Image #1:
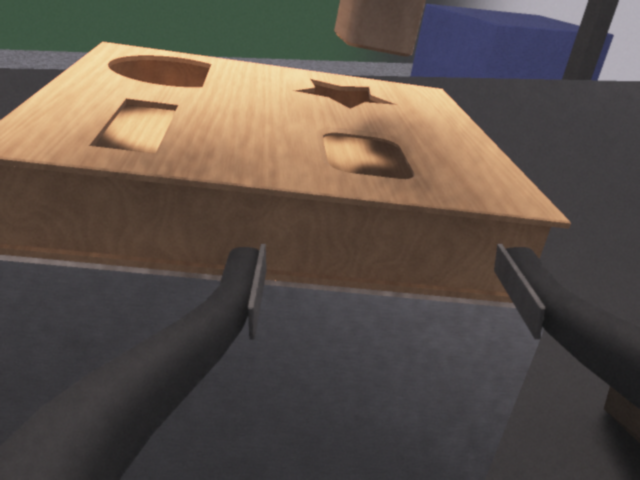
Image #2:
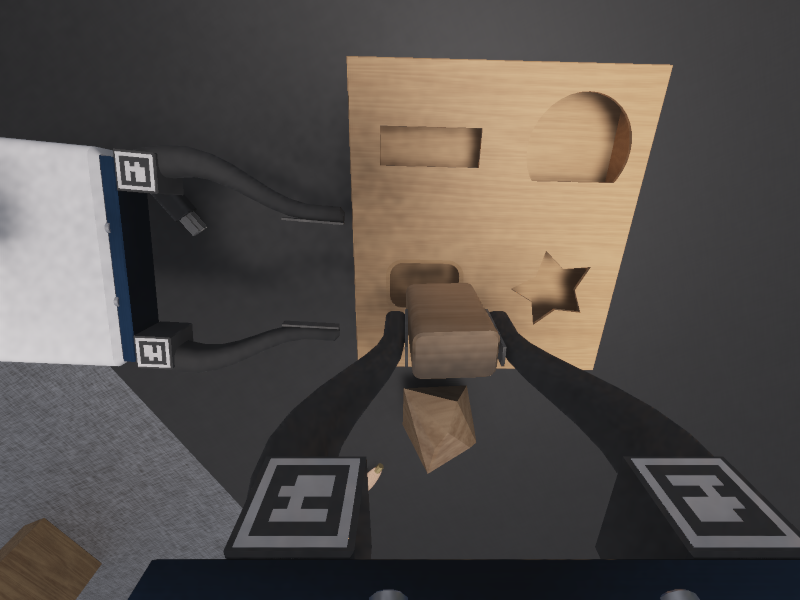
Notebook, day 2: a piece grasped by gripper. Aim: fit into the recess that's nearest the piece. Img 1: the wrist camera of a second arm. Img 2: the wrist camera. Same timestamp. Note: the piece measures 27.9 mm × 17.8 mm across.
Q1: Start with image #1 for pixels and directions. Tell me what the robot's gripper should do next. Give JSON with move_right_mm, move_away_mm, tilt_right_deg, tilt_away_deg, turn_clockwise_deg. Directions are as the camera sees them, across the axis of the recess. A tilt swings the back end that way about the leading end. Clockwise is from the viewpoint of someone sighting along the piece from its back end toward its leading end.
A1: {"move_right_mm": 4.5, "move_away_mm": -4.1, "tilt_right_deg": -2, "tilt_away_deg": -4, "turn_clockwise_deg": 1}
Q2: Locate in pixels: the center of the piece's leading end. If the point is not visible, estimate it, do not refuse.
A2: (370, 44)
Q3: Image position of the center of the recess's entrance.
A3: (367, 151)
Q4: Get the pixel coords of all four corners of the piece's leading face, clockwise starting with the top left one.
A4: (335, 33), (389, 43), (410, 57), (348, 45)
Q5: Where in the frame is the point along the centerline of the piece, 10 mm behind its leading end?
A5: (379, 5)
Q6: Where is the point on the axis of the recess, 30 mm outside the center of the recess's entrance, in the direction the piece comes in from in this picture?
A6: (388, 42)
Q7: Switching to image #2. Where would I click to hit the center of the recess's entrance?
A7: (424, 287)
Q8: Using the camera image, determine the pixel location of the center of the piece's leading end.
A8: (439, 302)
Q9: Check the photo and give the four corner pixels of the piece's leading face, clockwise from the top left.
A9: (407, 285), (471, 283), (468, 318), (407, 320)
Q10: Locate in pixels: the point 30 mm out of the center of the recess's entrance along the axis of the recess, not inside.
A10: (427, 312)
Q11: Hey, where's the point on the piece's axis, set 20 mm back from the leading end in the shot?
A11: (446, 325)
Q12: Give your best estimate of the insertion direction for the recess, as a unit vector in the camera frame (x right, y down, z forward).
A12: [0.00, -0.40, 0.92]
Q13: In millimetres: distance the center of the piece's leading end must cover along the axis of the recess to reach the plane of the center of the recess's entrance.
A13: 28.0 mm
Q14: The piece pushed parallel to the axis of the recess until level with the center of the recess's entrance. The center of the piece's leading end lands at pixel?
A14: (434, 280)
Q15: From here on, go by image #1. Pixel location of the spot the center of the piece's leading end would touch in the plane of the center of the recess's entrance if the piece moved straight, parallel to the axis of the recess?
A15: (352, 143)
